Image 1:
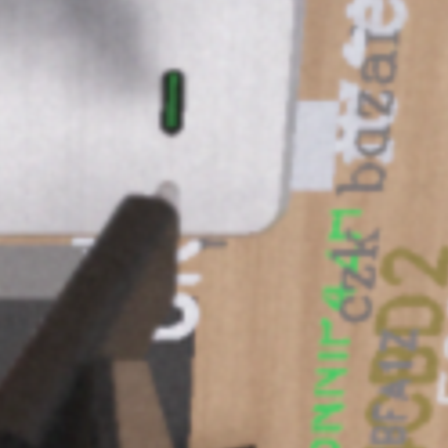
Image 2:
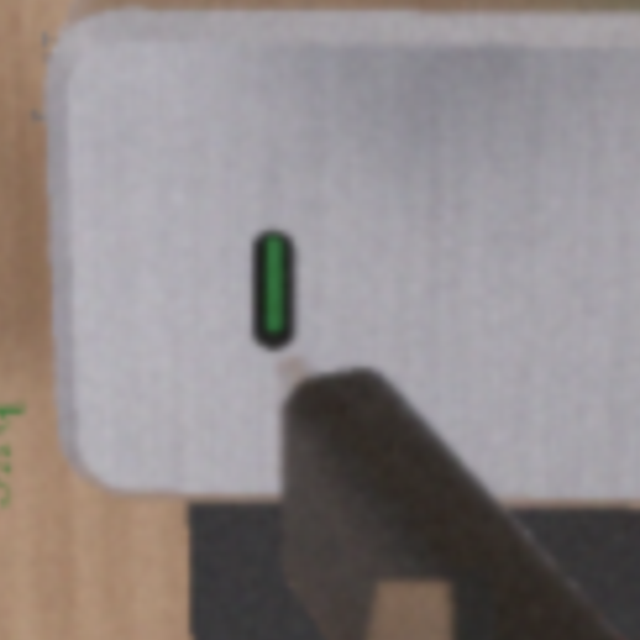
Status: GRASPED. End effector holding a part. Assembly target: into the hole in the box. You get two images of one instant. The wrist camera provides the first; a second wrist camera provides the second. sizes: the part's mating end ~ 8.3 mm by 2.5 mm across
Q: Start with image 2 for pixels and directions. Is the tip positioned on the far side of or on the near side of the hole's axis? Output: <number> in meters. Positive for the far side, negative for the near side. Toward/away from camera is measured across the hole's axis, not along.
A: -0.0028

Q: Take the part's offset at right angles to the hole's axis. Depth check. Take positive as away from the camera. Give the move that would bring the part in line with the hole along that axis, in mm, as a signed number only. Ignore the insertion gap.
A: +2.8

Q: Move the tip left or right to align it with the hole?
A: left

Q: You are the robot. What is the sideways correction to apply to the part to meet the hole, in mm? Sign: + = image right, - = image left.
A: -1.9 mm

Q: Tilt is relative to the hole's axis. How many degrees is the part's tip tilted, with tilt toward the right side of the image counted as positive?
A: -21°

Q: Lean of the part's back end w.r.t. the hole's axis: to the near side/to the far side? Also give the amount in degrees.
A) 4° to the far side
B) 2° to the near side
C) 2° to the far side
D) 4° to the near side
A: D

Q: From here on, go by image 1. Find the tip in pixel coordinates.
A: (169, 214)

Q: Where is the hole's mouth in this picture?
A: (172, 102)

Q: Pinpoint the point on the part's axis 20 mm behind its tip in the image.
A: (108, 316)

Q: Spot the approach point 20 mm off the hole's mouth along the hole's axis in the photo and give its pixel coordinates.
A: (188, 181)

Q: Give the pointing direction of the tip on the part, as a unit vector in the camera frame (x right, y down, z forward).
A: [0.34, -0.44, 0.83]

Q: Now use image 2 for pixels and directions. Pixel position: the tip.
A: (292, 421)

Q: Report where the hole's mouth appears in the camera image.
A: (273, 290)

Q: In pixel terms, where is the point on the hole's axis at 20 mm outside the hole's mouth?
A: (257, 441)

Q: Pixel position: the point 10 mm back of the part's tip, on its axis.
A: (355, 501)

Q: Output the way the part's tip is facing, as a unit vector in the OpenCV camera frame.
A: [-0.33, -0.25, 0.91]

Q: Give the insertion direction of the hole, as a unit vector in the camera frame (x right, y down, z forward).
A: [0.03, -0.31, 0.95]

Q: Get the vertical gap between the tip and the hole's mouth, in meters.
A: 0.0224

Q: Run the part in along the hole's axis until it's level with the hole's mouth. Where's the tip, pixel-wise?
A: (305, 254)

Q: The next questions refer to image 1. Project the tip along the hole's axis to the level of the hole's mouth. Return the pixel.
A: (153, 123)
